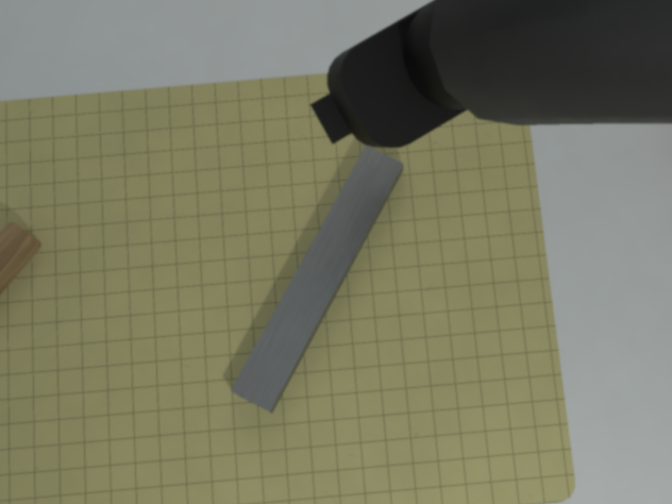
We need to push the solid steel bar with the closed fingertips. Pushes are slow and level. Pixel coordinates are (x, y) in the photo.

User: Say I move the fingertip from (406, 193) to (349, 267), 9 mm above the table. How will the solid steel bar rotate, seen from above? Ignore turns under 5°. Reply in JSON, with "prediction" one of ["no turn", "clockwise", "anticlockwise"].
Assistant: {"prediction": "no turn"}
